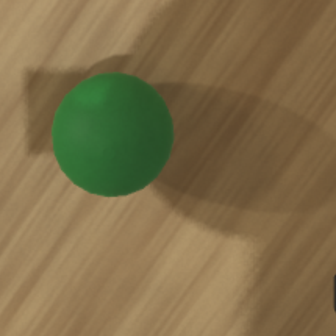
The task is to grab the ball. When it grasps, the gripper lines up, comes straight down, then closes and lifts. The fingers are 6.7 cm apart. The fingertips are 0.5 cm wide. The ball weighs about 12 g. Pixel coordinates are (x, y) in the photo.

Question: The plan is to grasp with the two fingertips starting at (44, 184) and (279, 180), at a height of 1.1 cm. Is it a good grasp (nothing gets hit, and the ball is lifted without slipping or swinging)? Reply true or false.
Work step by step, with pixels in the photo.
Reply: Way in: clear.
The fingers overlap it by 1.5 cm from their tips.
They only catch its edge, so the first finger pushes it aside.
Answer: false
